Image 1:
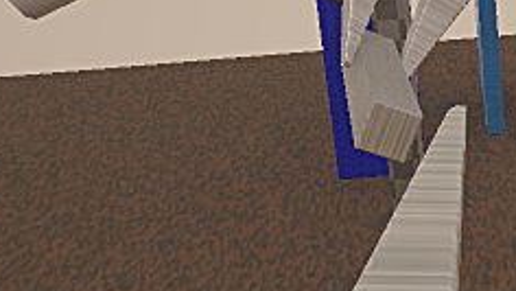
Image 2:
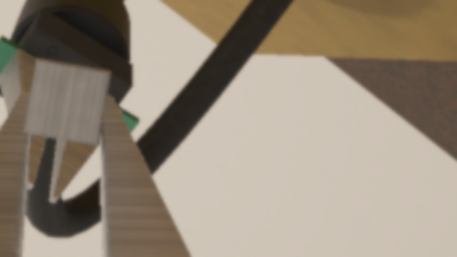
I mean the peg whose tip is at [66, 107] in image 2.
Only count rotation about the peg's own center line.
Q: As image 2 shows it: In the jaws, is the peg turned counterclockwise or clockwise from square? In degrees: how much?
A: Clockwise, 9°
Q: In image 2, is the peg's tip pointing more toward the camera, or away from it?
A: Away
